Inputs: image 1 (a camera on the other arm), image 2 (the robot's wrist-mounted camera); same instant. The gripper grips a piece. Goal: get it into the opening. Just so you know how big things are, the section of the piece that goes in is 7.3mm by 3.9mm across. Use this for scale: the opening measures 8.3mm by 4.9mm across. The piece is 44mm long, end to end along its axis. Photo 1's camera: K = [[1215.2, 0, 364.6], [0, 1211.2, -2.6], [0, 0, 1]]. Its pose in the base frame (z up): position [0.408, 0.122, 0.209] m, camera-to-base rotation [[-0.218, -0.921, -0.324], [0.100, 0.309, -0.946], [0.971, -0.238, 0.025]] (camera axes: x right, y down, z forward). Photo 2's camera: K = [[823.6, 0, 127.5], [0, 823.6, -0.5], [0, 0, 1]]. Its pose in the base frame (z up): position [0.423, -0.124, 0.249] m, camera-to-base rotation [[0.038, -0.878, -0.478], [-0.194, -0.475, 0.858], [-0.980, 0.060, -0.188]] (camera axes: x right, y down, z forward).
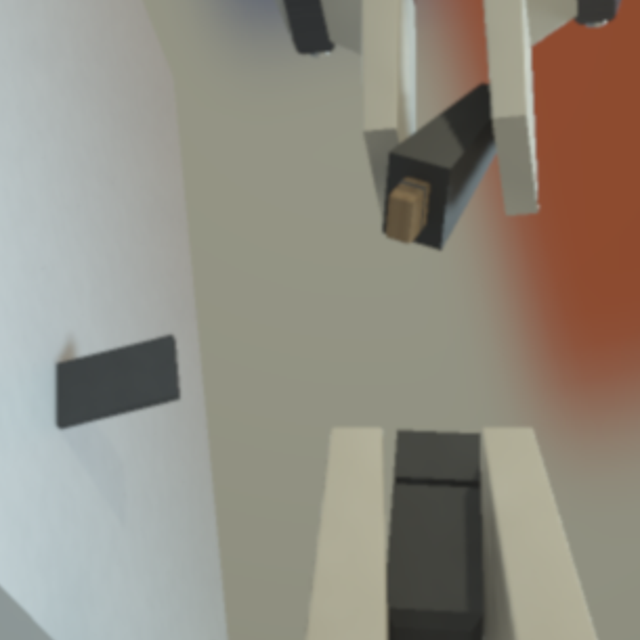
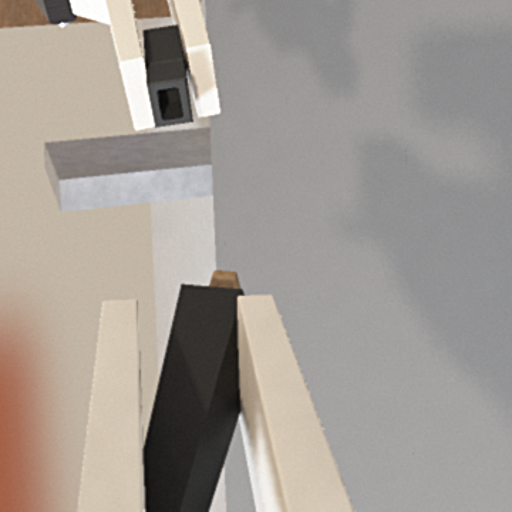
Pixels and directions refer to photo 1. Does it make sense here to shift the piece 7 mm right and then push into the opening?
Not yet. Tilt the piece's tail end 20° left, pivoting on its tip. Twist it 5° clockwise, as seen from its tail end. Then make that move, and slide it straight in.
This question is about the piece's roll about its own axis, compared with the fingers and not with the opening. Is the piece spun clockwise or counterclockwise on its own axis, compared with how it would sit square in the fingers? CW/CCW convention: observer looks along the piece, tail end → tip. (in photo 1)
Counterclockwise
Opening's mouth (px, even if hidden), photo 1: (437, 475)
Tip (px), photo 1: (399, 220)
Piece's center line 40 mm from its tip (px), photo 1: (487, 115)
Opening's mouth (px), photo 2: (170, 104)
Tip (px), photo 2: (229, 285)
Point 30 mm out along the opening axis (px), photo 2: (179, 199)
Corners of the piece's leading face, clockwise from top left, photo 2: (213, 269), (236, 271), (245, 302), (222, 300)
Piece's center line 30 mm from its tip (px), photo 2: (180, 465)
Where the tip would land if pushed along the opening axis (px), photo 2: (200, 99)
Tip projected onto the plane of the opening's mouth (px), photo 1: (374, 472)
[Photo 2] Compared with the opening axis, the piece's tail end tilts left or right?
Left
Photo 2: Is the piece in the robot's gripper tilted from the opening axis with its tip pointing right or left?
Right
